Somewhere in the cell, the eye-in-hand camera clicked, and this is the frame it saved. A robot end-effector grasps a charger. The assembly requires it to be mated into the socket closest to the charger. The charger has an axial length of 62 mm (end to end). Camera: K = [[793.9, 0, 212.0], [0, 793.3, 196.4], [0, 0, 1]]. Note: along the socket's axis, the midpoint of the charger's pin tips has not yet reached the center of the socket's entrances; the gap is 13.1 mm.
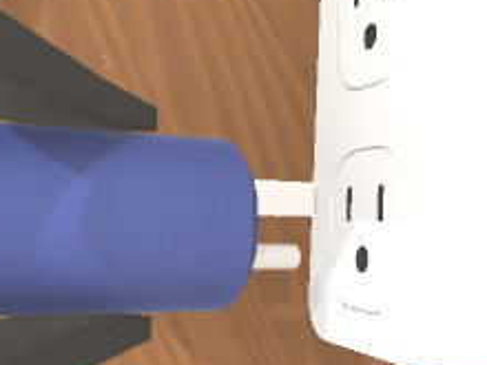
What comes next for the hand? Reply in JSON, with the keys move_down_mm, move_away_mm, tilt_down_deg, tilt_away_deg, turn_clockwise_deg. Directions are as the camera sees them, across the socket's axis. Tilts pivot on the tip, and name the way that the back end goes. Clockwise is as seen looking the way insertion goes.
{"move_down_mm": -0.1, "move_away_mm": -2.6, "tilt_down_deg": -1, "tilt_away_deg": 6, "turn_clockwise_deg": 0}
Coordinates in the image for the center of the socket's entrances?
(363, 229)
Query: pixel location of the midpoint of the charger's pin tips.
(296, 226)
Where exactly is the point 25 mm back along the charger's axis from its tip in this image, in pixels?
(177, 223)
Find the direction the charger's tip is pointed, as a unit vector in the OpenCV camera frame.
[0.91, 0.04, 0.41]
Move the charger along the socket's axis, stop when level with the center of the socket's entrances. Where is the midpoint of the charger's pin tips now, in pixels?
(356, 229)
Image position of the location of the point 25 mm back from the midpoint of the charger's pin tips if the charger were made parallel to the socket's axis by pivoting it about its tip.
(172, 220)
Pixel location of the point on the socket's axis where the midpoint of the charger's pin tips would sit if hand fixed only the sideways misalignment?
(302, 226)
